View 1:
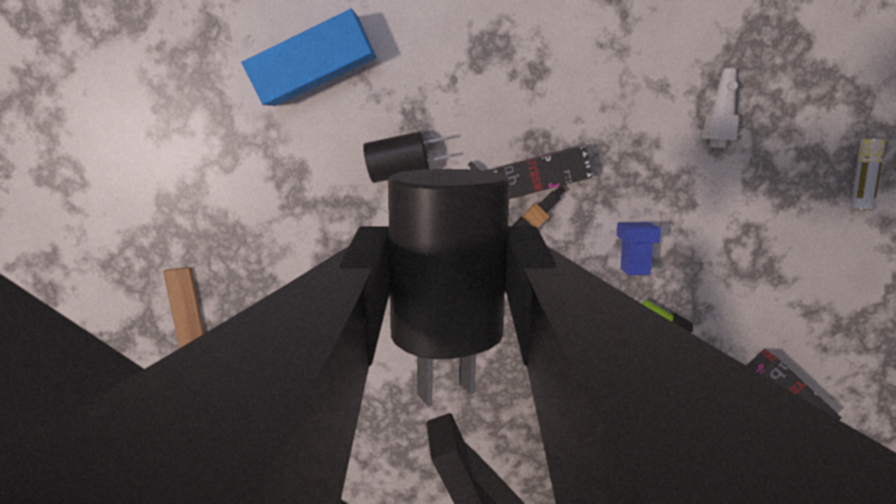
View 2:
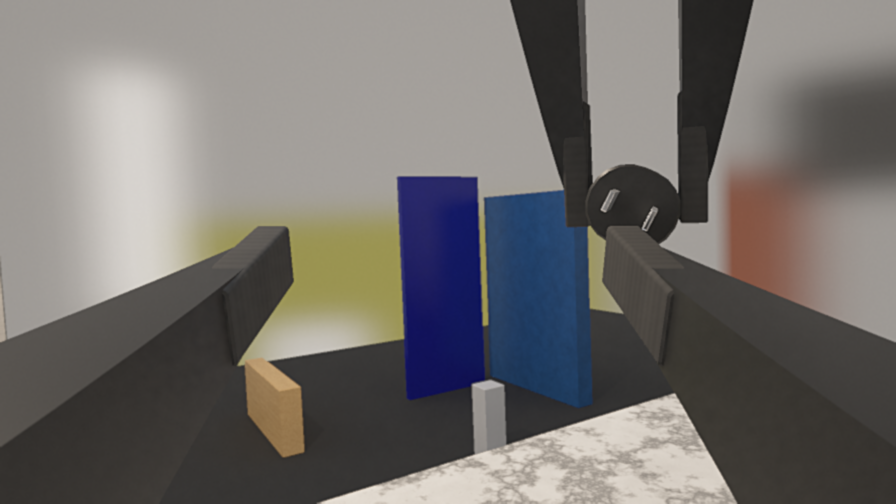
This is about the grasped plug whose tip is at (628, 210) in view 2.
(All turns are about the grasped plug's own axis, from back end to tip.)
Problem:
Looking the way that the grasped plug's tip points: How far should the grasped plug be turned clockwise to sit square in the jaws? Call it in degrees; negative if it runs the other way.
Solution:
28
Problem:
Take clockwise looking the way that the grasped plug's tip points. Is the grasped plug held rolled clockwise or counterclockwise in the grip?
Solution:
counterclockwise
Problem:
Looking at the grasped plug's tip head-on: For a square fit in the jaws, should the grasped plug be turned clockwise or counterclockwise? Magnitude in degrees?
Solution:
28° counterclockwise
